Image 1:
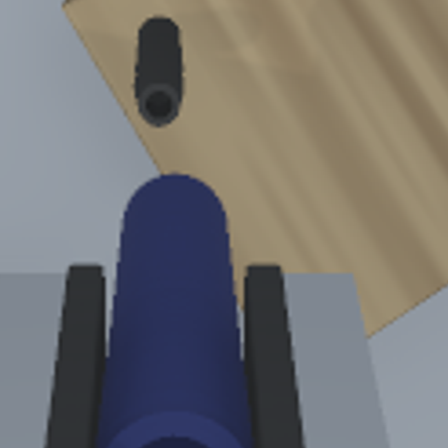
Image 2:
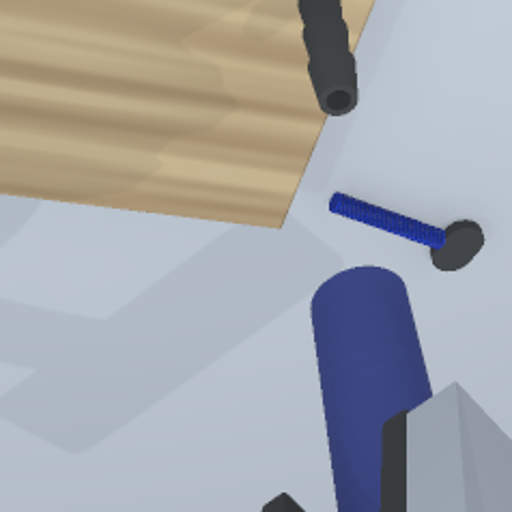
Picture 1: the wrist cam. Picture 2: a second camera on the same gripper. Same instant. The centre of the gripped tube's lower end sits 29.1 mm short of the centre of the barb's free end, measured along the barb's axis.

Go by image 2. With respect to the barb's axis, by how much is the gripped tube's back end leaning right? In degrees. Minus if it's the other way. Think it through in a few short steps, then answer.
Leading end at (358, 298)
10 mm back along its center line: (377, 394)
If it were straight, that would be at (375, 395)
The difference has a component of 1.6 px right
At about 11.78 px/mm, that's 1.6 / 11.78 = 0.1 mm
Its back end leans asin(0.1 / 10) = 1° that way, so its leading end points left
=> 1
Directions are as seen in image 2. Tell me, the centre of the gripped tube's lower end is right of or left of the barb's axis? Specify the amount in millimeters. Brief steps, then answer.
Leading end at (358, 298), barb at (338, 100)
Gap along the axis ≈ 29.1 mm
Pushed straight on, it lands at (323, 101)
Its miss has a component of 14.6 px left
Scale that way ≈ 8.23 px/mm
Offset = 14.6 / 8.23 = 1.8 mm
=> left, 1.8 mm
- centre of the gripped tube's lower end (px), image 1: (174, 227)
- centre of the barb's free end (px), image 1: (159, 105)
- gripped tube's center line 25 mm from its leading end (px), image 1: (174, 401)
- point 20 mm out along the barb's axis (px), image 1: (159, 172)
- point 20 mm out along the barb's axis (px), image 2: (363, 224)
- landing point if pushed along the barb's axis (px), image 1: (171, 115)
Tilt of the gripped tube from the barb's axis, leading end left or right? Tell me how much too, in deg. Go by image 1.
right, 1°
